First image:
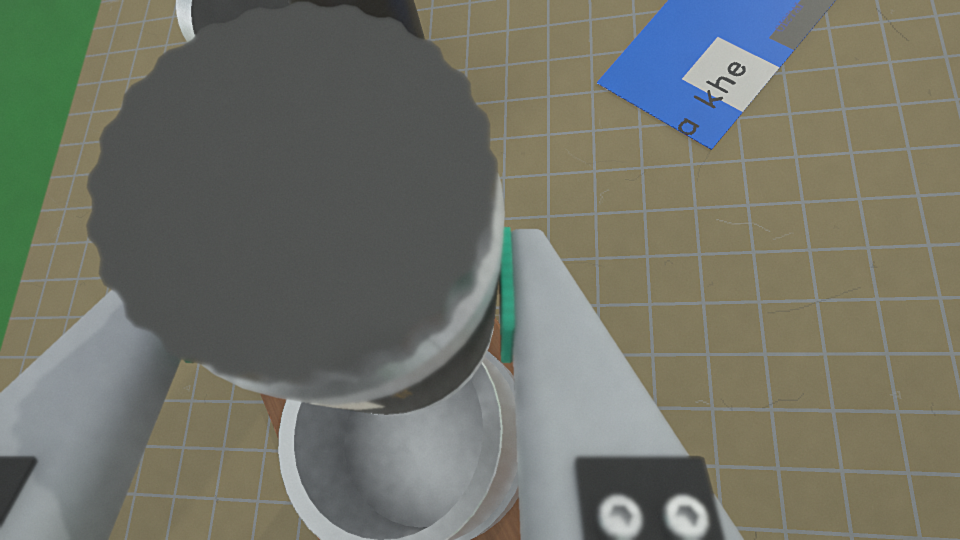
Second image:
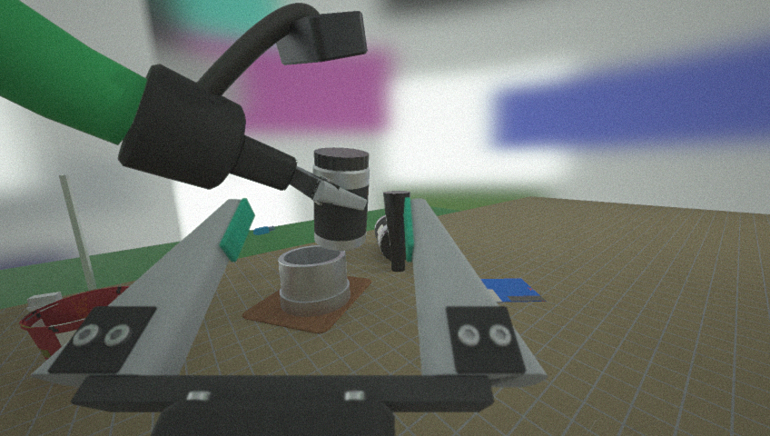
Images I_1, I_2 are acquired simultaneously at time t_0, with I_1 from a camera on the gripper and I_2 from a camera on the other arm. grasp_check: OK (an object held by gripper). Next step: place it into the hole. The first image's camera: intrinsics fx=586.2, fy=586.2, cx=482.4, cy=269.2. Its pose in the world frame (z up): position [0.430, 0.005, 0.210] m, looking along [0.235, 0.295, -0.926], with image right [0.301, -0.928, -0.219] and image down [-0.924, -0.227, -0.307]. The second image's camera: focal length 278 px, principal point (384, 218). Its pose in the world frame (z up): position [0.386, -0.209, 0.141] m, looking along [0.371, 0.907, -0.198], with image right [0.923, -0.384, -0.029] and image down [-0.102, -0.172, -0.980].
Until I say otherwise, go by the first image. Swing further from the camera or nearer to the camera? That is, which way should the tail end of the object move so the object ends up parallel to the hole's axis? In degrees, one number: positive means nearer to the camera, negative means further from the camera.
-13
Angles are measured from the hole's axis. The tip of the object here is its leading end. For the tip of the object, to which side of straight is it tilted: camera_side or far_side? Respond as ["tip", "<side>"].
["tip", "far_side"]
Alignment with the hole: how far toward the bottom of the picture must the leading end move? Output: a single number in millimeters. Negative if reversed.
+30
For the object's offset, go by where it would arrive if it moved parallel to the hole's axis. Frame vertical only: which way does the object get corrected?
Toward the bottom
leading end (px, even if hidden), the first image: (396, 315)
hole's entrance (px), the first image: (385, 430)
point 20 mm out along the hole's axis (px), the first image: (355, 426)
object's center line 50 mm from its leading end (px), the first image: (360, 265)
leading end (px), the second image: (340, 239)
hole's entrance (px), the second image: (312, 254)
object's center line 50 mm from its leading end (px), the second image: (341, 194)
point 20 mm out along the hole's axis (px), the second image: (311, 235)
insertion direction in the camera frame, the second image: [0.03, 0.98, 0.20]
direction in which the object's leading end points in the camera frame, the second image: [-0.08, 0.92, 0.39]
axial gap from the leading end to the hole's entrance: 11 mm
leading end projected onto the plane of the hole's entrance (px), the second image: (341, 249)
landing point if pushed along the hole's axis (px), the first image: (410, 324)
